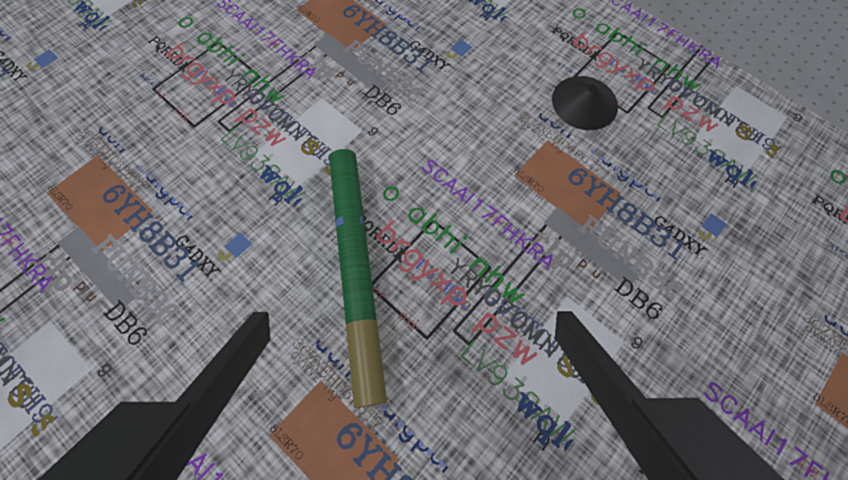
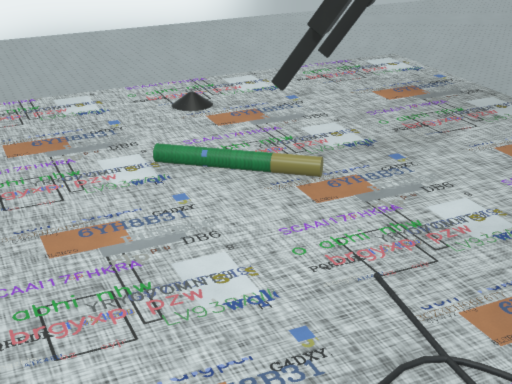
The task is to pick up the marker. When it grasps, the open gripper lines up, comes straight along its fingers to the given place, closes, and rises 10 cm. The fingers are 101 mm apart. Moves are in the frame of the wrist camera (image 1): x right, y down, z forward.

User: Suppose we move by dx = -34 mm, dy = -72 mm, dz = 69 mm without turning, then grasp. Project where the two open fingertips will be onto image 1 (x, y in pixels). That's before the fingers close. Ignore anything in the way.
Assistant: (248, 157) and (448, 158)

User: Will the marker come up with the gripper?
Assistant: No

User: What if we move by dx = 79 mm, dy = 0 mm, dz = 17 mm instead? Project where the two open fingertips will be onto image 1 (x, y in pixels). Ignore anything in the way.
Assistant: (486, 317) and (741, 316)

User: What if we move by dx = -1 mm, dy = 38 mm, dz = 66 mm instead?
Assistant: (314, 376) and (515, 375)

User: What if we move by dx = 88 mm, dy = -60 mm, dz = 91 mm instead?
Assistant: (485, 185) and (665, 186)

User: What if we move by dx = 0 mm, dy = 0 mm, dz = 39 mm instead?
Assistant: (300, 308) and (529, 308)
